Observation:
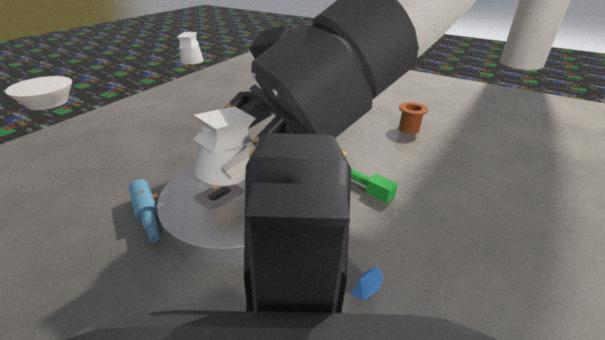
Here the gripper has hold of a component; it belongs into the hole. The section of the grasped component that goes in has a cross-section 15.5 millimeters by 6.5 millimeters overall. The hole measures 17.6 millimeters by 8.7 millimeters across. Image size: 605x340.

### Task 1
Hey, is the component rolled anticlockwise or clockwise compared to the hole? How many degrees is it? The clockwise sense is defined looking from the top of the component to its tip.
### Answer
anticlockwise, 2 deg
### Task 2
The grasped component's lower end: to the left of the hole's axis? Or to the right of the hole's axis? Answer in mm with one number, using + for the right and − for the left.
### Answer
1
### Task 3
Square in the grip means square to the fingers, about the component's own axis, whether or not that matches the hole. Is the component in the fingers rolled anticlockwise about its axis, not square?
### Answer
yes
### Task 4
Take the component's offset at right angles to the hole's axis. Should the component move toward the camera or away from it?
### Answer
away
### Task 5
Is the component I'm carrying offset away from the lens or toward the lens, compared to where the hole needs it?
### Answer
It's offset toward the lens.
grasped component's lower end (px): (219, 183)
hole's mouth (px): (219, 193)
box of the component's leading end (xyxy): [209, 179, 229, 188]
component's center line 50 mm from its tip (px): (225, 118)
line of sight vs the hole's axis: 52 deg
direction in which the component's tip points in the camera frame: [-0.20, 0.84, 0.51]
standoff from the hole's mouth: 11 mm
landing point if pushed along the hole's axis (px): (221, 196)
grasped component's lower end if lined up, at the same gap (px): (217, 181)
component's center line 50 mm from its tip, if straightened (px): (209, 118)
